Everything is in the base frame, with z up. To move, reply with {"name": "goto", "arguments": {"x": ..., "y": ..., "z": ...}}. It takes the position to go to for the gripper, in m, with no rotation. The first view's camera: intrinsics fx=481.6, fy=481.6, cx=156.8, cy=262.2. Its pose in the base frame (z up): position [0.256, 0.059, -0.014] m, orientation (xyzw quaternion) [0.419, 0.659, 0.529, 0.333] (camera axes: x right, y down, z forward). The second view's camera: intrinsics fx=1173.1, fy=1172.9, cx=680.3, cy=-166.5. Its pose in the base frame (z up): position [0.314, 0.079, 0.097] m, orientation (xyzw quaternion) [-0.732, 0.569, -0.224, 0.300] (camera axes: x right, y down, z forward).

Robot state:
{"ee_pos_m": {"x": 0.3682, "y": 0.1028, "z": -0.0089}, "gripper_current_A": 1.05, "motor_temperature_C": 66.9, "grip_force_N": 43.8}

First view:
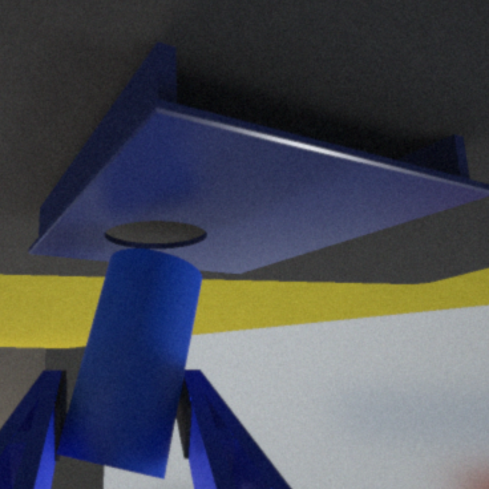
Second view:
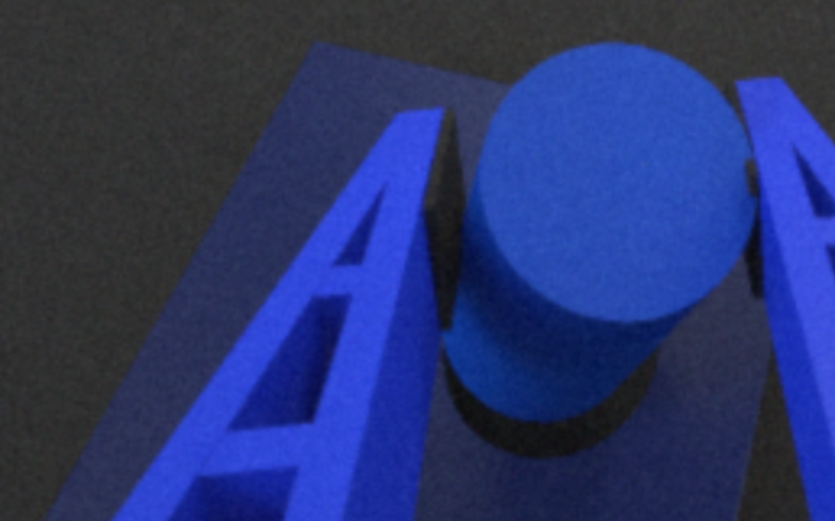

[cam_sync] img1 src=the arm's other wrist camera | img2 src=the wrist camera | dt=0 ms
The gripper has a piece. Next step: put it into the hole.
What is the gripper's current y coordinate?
0.1028 m
